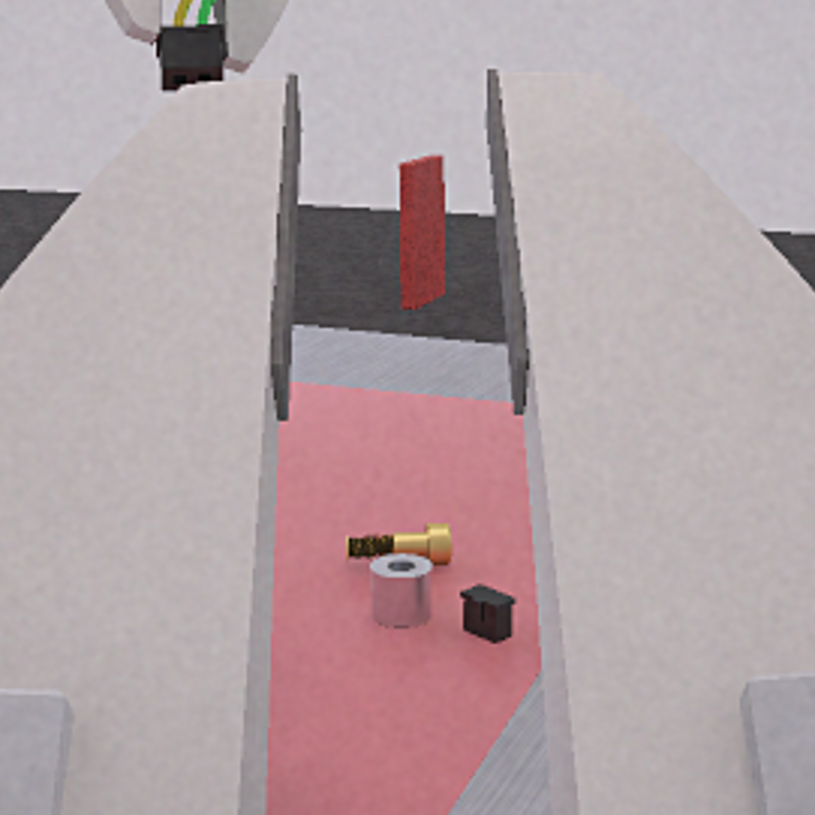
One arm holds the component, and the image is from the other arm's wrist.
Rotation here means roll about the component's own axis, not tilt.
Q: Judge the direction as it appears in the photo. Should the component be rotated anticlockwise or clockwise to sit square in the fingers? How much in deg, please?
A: Clockwise, 26°
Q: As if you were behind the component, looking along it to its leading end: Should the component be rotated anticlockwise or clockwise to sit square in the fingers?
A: Anticlockwise
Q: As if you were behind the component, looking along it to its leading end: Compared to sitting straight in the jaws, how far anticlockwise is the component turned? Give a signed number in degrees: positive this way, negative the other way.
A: -26
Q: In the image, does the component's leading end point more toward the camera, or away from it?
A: Toward
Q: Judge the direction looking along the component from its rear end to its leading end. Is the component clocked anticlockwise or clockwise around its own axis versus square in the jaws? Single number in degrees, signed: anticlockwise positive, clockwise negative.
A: -26
